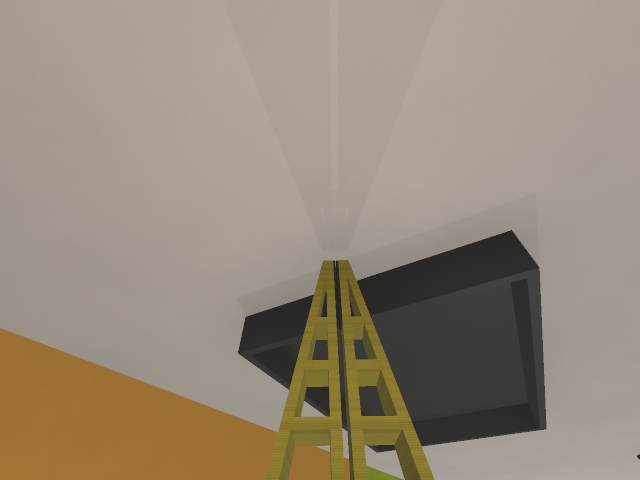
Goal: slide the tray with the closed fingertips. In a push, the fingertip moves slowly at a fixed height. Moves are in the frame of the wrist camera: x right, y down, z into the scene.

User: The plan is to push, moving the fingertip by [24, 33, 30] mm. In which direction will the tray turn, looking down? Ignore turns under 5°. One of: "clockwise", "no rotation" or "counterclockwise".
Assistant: no rotation
